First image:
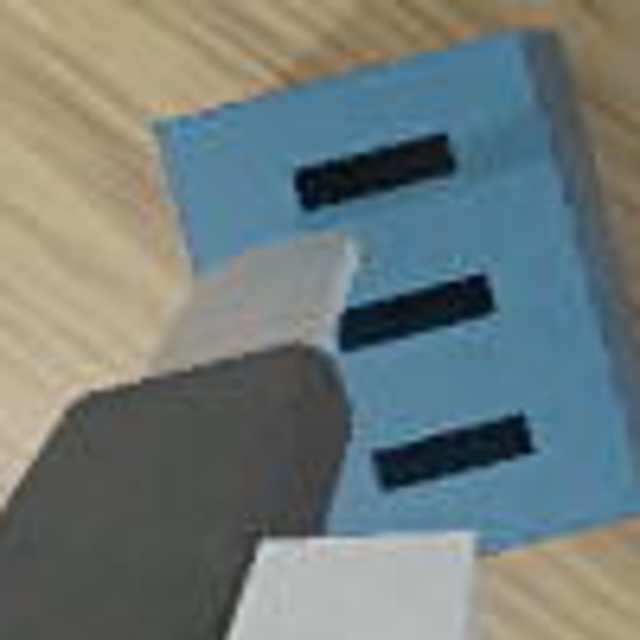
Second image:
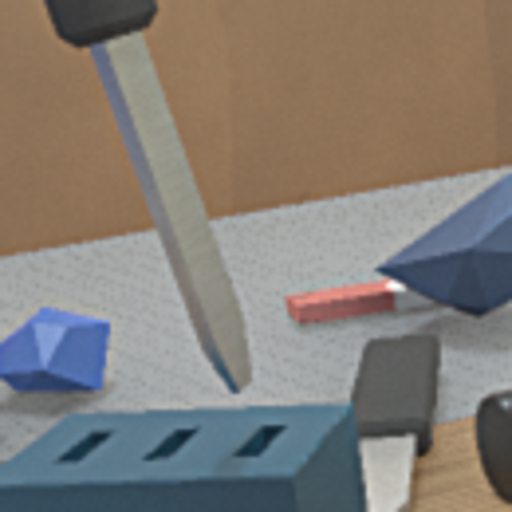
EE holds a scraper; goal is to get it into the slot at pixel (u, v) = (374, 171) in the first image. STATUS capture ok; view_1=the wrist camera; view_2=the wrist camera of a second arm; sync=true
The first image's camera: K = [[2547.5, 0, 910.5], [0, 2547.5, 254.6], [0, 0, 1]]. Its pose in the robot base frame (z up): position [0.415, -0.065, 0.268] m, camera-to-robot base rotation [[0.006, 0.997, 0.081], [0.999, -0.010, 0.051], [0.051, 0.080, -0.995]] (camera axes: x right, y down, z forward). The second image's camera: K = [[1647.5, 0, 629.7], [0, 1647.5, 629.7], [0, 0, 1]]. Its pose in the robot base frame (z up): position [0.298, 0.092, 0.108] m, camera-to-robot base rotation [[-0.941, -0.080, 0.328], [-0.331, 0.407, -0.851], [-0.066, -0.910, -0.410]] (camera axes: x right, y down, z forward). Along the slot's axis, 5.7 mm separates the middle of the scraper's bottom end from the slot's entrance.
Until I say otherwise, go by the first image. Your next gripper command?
Swing the scraper's rear end 4° left and 10° up in the image, pivoting on its leading end. Move the scraper 6.4 mm right and 5.9 mm up in the image. Then slide it straight in.
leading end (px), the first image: (291, 243)
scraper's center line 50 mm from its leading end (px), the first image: (209, 421)
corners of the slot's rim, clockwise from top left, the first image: (290, 170), (447, 130), (459, 172), (302, 213)
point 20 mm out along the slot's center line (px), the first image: (335, 183)
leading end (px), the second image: (242, 387)
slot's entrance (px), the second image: (261, 440)
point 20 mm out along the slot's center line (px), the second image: (238, 301)
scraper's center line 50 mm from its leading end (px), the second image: (113, 34)
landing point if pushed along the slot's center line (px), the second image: (249, 425)
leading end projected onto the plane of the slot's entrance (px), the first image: (303, 238)
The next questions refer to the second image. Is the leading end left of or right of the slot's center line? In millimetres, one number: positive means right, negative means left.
-1.3
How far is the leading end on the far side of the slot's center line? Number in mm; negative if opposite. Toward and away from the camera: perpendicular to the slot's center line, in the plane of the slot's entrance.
8.6
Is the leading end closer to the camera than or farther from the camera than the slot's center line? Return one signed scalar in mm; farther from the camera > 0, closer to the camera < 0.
8.6
